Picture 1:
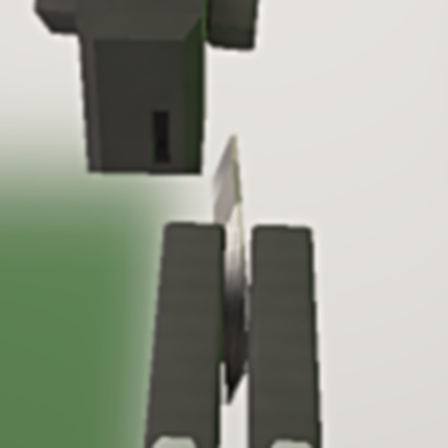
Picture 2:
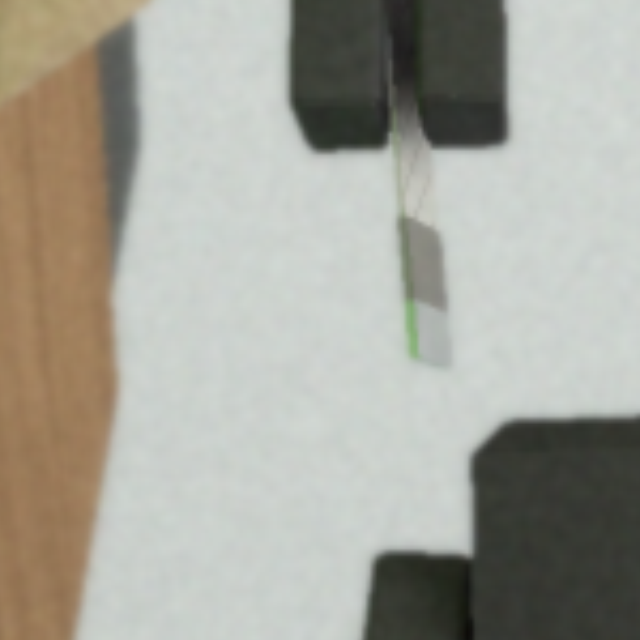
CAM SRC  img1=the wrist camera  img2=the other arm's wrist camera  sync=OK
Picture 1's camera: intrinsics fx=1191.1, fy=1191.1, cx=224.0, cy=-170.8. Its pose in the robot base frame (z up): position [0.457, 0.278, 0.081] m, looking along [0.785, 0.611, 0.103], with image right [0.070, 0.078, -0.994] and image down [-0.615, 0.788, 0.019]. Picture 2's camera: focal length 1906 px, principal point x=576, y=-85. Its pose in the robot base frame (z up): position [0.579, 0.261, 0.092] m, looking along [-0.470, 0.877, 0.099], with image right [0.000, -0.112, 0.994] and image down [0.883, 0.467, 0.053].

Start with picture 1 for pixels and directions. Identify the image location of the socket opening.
x=161, y=139
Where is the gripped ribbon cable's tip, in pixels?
x=224, y=158
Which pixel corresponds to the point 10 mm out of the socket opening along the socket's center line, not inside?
x=155, y=202
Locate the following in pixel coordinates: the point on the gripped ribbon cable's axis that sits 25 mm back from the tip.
x=237, y=344
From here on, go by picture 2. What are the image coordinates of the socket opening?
x=544, y=443
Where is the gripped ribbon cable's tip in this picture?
x=431, y=364
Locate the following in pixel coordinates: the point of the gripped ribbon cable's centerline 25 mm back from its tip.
x=402, y=29
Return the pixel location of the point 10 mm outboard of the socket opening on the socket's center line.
x=540, y=302
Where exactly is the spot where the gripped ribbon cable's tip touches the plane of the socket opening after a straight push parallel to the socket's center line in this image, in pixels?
x=432, y=442
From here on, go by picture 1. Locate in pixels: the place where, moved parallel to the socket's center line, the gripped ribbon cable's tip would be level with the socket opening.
x=225, y=124
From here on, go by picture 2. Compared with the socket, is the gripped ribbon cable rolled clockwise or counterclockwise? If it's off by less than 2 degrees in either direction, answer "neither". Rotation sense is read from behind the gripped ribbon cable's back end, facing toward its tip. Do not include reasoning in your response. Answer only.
clockwise
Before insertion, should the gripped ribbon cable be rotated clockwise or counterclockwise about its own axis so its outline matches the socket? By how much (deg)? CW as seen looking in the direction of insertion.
counterclockwise, 16 degrees
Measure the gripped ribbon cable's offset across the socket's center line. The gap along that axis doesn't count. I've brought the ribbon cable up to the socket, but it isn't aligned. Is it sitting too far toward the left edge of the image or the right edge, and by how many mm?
The left edge, 7.9 mm
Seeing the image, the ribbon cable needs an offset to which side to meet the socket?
The right
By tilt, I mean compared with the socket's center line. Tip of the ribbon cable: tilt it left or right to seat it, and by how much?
Left by 5°
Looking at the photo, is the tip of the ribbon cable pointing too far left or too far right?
It's pointing too far right.
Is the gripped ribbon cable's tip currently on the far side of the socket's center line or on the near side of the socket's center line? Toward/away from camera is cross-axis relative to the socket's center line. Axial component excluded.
near side
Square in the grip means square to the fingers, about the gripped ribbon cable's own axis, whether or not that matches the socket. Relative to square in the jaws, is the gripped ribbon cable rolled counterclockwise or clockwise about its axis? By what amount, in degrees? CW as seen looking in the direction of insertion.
clockwise, 16 degrees
